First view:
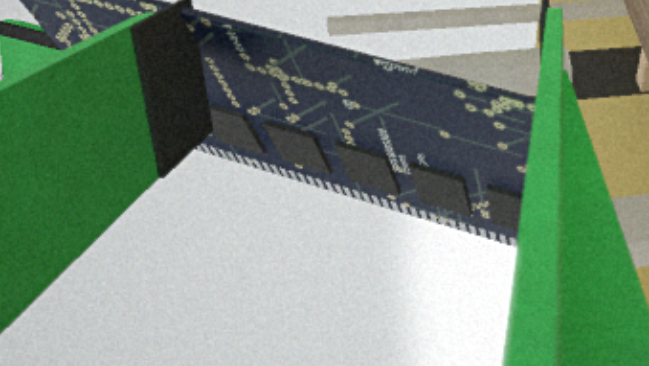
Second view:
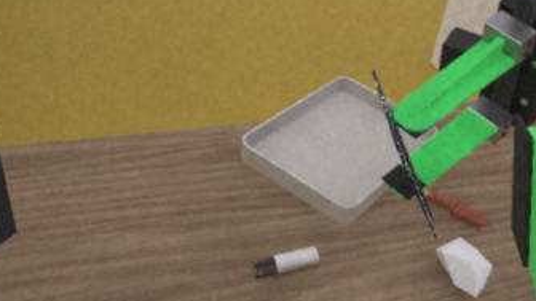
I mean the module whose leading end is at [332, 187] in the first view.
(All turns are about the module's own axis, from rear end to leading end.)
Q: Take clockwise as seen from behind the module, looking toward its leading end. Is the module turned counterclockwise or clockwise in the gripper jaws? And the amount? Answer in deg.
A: 18 degrees clockwise
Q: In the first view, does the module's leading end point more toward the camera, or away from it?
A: Away
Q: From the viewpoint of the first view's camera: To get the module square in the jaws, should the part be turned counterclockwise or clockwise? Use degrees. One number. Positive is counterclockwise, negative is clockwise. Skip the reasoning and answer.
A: 18
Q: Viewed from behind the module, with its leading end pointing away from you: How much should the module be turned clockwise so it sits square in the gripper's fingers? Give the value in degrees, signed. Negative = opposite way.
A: -18
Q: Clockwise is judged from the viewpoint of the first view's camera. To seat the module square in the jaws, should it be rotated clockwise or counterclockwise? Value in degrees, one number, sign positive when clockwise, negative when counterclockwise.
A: -18
